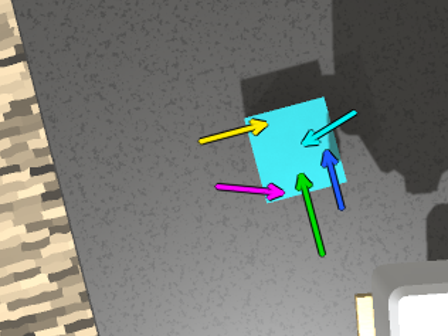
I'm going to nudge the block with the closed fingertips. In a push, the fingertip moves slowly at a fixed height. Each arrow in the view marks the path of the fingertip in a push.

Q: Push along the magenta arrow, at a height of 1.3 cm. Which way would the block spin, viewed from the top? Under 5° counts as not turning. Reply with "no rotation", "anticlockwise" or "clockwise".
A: anticlockwise
